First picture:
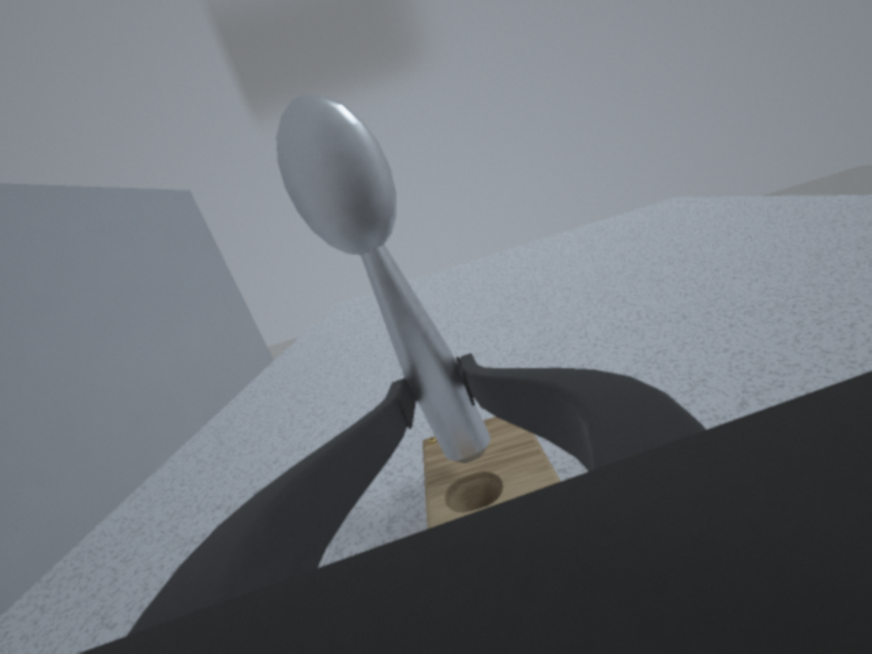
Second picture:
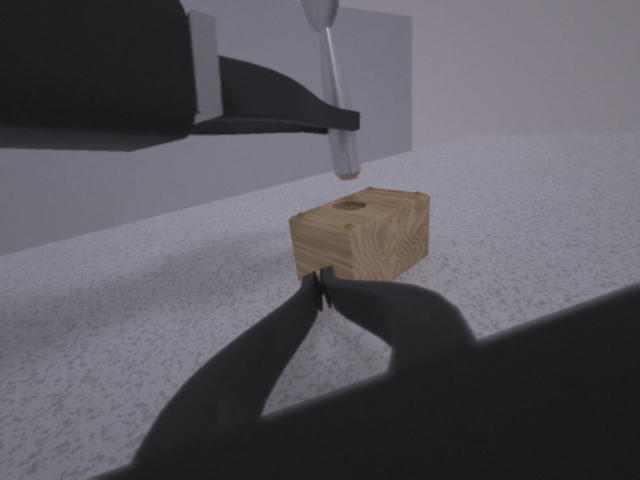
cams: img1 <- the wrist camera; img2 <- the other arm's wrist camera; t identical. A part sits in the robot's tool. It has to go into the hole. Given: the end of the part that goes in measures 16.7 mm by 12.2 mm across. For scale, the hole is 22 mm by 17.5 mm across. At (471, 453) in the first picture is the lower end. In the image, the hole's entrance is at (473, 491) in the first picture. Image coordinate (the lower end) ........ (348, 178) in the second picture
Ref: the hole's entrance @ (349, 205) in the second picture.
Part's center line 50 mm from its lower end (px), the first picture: (409, 326)
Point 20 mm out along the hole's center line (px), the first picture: (457, 446)
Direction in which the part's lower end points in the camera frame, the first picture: [0.40, 0.87, 0.30]
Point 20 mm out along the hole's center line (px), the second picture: (346, 173)
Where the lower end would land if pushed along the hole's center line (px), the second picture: (351, 207)
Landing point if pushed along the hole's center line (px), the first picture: (484, 492)

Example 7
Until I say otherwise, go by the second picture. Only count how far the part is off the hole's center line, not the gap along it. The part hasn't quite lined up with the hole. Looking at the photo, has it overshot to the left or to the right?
It has overshot to the right.

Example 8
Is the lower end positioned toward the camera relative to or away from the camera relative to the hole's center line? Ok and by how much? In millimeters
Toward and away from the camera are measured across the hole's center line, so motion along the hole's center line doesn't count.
Toward, 4 mm

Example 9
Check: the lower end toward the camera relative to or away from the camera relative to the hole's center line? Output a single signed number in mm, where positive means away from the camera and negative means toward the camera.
-4

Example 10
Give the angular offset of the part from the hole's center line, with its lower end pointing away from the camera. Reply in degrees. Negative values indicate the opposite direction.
-4

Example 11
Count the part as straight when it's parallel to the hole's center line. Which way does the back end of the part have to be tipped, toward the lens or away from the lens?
Toward the lens
